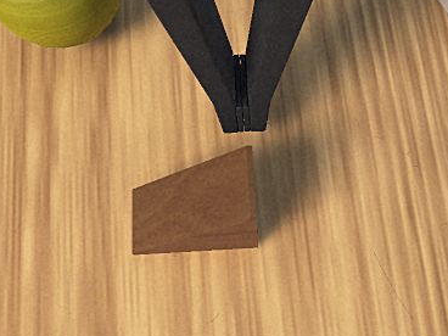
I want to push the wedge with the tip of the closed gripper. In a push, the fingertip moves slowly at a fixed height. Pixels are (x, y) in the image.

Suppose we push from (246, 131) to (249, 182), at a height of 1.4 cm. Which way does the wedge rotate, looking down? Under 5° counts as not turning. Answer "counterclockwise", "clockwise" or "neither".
clockwise
